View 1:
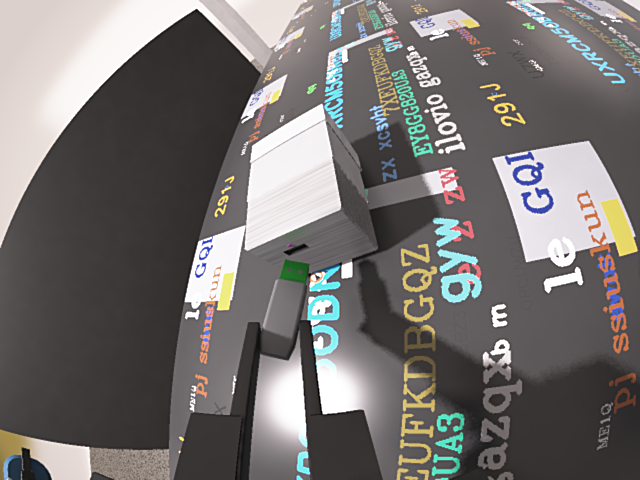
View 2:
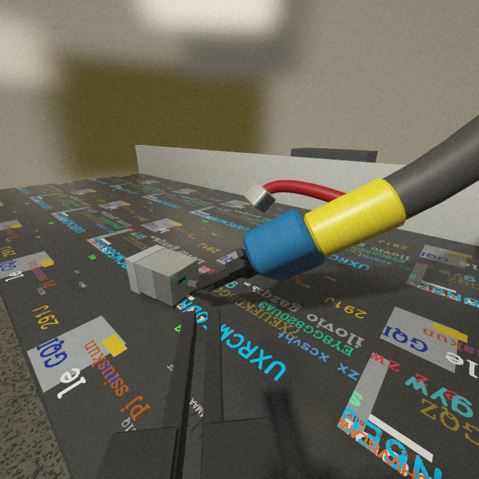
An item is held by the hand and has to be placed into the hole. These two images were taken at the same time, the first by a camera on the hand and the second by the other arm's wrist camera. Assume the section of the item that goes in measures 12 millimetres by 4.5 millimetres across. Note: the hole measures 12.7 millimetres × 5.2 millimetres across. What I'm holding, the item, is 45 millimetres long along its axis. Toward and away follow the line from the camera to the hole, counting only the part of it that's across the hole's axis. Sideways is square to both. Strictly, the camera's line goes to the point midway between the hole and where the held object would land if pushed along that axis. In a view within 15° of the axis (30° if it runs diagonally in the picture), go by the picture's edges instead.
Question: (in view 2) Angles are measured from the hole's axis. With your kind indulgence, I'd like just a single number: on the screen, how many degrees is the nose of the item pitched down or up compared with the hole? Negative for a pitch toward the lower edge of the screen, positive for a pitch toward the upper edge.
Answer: -6°
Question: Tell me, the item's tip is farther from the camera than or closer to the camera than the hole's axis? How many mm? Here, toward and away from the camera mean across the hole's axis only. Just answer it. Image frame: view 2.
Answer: 0 mm
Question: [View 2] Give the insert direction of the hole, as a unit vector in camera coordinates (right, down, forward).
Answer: [-0.85, -0.22, 0.48]
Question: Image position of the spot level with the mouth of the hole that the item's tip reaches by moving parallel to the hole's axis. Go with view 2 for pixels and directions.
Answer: (181,280)
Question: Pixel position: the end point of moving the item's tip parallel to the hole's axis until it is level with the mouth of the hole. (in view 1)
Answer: (296,250)
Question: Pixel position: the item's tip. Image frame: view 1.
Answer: (297,263)
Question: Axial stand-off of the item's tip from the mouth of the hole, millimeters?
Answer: 8 mm
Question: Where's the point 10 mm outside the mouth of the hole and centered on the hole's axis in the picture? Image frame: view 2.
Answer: (187,282)
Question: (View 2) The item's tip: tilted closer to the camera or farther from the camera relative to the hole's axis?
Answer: farther
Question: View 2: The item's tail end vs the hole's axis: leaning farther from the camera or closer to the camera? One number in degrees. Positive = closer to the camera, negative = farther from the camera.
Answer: 16
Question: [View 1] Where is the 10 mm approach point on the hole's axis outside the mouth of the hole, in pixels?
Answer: (297,268)
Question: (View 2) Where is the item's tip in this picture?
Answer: (186,282)
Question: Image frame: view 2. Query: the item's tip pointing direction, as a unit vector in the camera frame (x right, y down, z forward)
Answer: [-0.75, -0.02, 0.66]
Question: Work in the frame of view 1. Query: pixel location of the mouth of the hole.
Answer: (296,249)
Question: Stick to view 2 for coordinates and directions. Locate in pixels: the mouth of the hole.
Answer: (181,280)
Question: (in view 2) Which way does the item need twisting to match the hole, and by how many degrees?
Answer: Counterclockwise, 34°
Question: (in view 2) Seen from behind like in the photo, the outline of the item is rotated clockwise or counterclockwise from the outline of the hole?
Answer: clockwise
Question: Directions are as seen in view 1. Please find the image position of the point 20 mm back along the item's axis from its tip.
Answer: (287,300)
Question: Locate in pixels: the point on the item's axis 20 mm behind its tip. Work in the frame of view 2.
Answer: (196,284)
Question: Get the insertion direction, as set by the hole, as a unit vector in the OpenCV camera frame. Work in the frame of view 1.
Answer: [-0.09, -0.86, 0.50]
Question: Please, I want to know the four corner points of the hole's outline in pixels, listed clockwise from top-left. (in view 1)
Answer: (282,251), (304,243), (310,247), (289,255)
